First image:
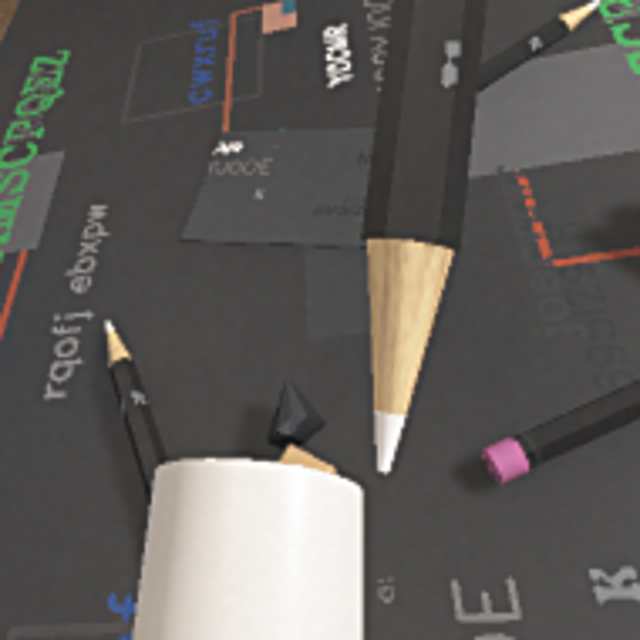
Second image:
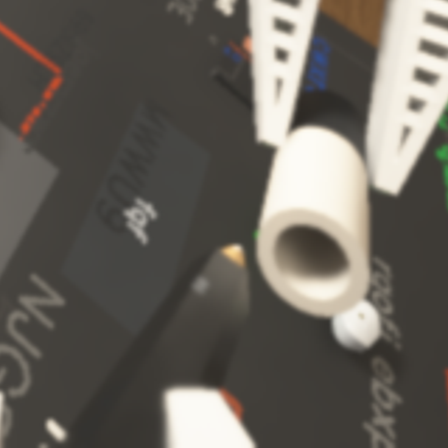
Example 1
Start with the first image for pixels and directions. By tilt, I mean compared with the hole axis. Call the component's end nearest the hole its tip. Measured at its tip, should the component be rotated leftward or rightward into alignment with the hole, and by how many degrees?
Rightward, 6°

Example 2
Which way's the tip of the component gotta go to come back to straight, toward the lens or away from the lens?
Toward

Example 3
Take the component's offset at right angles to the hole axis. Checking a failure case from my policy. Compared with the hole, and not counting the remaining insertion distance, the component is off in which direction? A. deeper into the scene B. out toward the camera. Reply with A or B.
A

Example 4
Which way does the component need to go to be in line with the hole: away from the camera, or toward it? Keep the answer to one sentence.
It needs to go toward the camera.

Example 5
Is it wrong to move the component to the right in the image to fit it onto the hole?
Yes
